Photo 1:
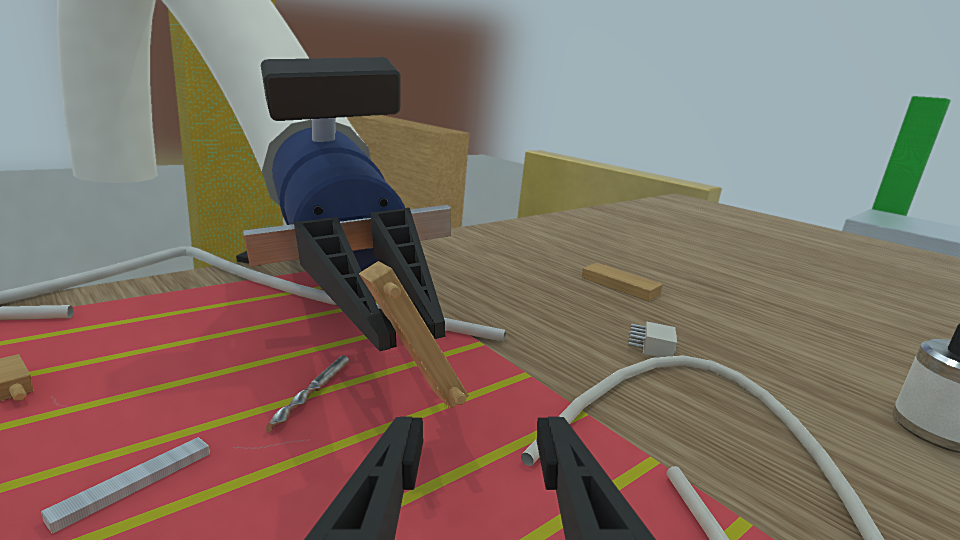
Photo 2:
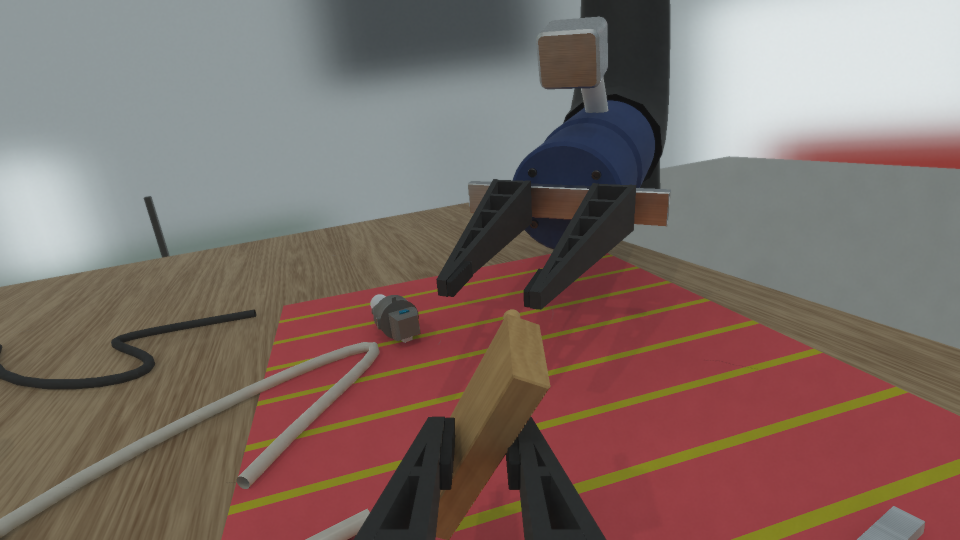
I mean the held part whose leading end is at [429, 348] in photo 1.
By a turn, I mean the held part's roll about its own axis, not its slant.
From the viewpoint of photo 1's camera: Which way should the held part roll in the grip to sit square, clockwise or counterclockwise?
clockwise

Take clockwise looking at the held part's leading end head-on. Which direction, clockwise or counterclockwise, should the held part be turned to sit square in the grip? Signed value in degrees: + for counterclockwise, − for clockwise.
-23

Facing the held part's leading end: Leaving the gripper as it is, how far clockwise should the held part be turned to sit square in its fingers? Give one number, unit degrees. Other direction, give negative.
23
